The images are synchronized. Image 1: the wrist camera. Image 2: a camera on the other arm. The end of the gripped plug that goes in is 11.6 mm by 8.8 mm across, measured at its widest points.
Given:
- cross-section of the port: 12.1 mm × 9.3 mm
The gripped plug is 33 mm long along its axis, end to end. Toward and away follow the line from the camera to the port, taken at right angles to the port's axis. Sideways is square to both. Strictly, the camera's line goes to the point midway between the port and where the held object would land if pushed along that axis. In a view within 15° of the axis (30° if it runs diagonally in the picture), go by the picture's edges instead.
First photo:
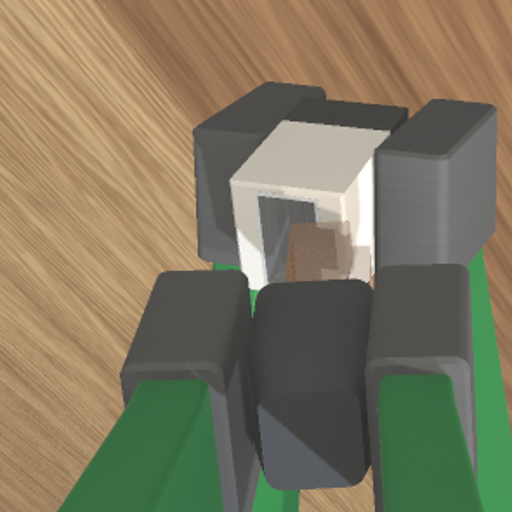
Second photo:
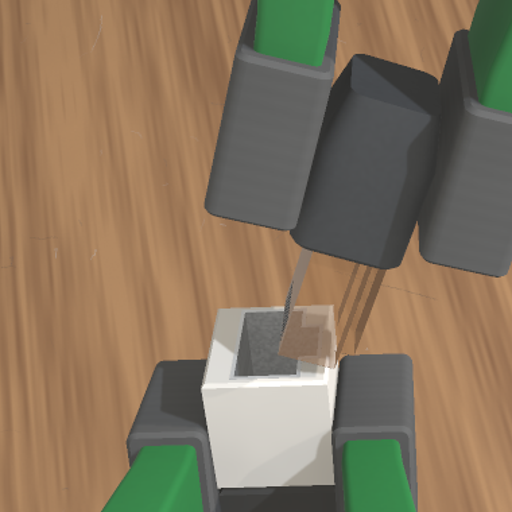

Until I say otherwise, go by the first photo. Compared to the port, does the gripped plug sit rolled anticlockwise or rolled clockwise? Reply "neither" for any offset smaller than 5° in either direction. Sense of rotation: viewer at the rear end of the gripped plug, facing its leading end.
neither
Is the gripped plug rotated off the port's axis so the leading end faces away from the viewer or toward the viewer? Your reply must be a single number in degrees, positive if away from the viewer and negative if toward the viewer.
+14
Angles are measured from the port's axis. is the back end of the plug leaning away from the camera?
no
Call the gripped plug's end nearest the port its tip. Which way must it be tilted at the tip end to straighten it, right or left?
right
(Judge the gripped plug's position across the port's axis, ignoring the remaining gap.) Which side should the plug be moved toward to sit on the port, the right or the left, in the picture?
left
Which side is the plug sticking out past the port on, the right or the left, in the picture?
right
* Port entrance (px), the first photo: (290, 244)
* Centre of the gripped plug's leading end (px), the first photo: (323, 265)
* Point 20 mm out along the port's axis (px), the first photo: (216, 341)
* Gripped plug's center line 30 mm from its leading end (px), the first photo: (313, 421)
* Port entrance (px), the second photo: (269, 342)
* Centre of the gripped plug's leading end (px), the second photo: (309, 333)
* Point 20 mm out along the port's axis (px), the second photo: (252, 198)
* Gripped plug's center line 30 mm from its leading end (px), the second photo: (386, 110)
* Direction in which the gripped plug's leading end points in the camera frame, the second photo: [-0.30, 0.83, 0.46]
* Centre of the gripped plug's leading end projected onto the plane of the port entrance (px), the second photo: (310, 346)
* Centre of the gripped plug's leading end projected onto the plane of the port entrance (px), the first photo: (330, 256)
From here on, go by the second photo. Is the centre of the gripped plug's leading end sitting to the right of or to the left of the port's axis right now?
Right
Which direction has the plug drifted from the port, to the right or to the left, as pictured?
It has drifted to the right.
